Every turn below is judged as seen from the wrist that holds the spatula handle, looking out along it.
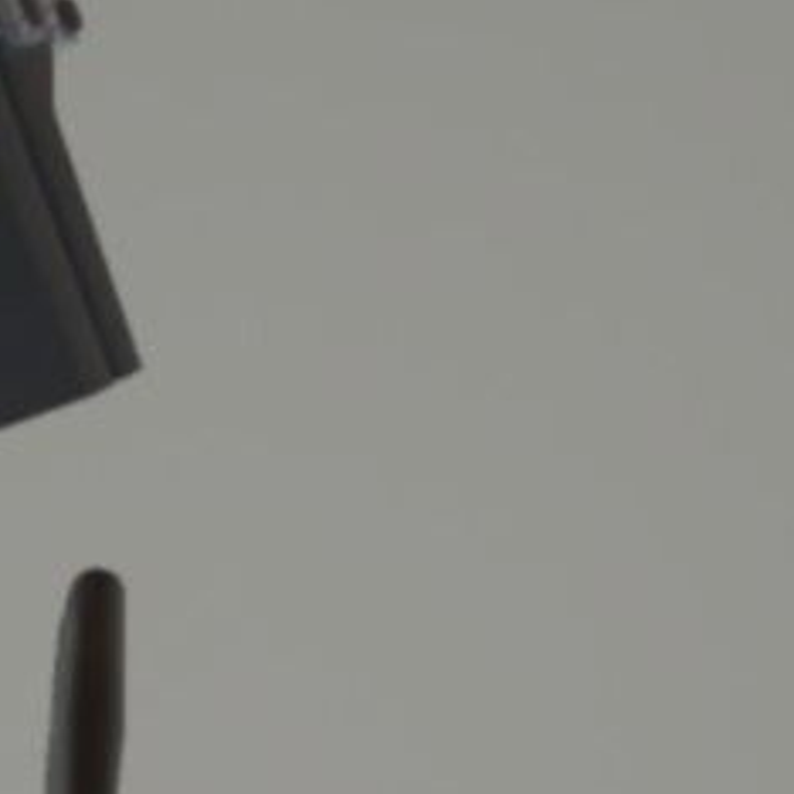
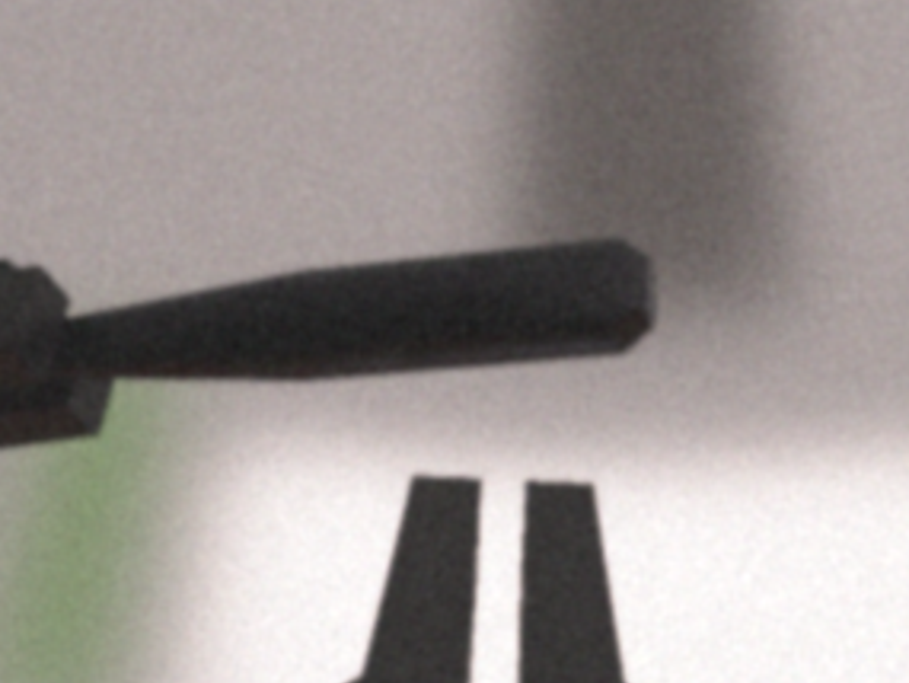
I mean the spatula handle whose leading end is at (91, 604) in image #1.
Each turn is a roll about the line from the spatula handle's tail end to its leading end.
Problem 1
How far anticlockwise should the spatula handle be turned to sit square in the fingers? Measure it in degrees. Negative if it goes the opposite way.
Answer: 12.6
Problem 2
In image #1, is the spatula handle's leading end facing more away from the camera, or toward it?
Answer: away
